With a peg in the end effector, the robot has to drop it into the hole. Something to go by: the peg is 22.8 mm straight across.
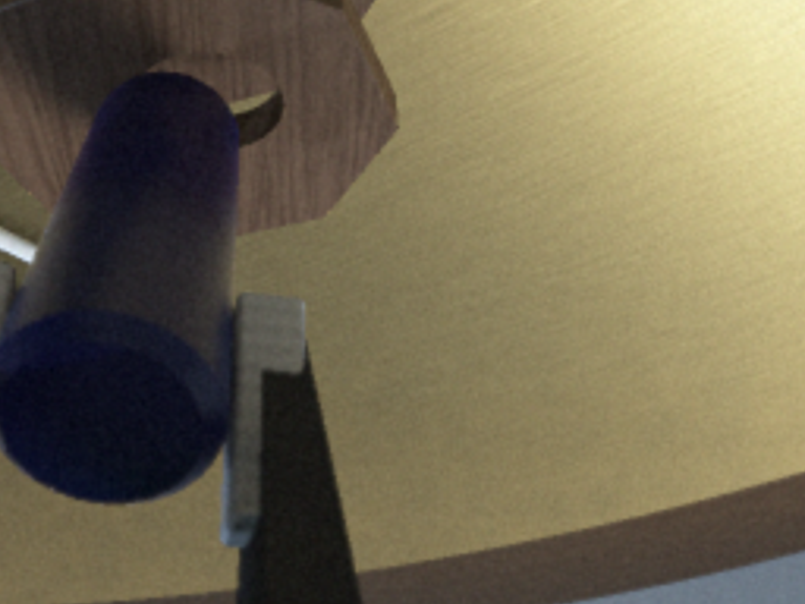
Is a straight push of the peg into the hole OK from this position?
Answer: No. Swing the peg's tail end 29.6° further from the camera, pivoting on its tip. Move the peg 6.1 mm to the right and 3.1 mm nearer to the camera. Then slide it straight in.
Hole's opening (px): [208, 104]
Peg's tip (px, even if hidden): [166, 137]
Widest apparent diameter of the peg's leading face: 120 px
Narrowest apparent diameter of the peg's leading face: 111 px
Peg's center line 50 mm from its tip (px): [126, 308]
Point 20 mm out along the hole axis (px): [201, 210]
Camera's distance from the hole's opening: 14.4 cm
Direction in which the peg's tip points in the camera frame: [0.07, -0.45, 0.89]
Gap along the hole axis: 4.8 mm
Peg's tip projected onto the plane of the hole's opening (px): [168, 113]
